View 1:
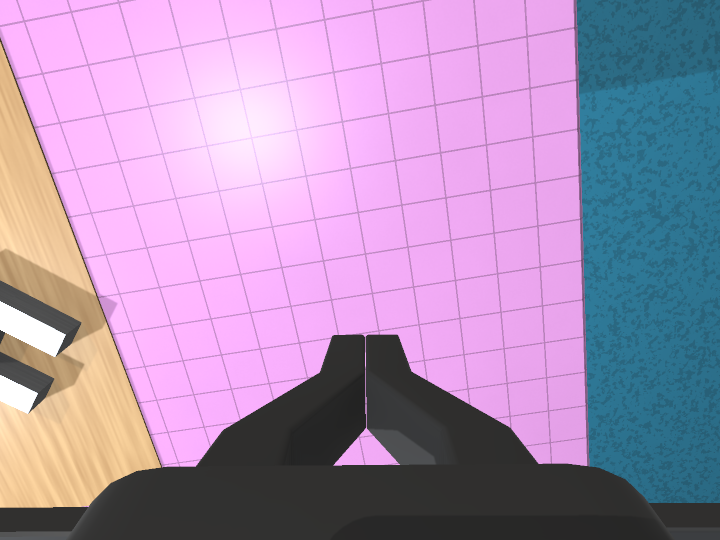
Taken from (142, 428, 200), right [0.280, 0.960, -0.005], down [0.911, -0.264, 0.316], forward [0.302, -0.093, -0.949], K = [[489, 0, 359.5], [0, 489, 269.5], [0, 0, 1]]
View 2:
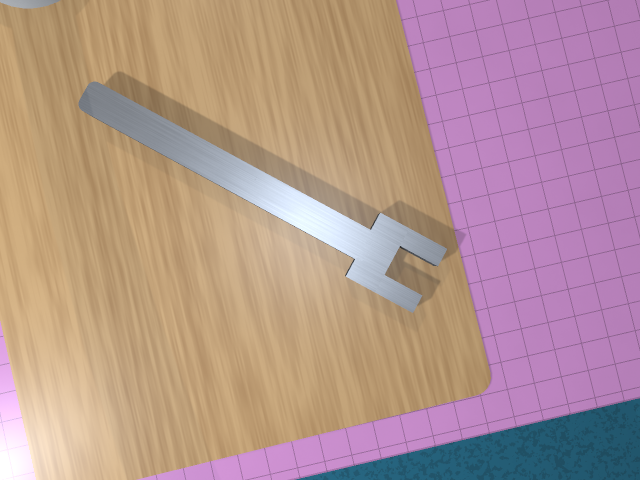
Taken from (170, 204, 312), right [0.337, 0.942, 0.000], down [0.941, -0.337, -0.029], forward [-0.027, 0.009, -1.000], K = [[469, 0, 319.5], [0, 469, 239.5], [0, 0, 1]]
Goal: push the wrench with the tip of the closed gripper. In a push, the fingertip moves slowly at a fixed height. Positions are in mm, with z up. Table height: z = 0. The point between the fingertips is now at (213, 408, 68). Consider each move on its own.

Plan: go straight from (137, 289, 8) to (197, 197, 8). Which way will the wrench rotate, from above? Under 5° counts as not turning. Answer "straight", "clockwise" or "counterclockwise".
clockwise

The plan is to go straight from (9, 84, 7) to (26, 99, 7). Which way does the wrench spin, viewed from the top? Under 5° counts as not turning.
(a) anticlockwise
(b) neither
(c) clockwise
b

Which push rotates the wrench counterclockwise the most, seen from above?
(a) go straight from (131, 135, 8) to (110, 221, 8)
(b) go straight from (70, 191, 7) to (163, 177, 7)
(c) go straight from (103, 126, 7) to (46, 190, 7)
(b)

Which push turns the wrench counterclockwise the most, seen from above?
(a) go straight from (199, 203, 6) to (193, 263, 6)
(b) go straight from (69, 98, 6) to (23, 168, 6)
(a)
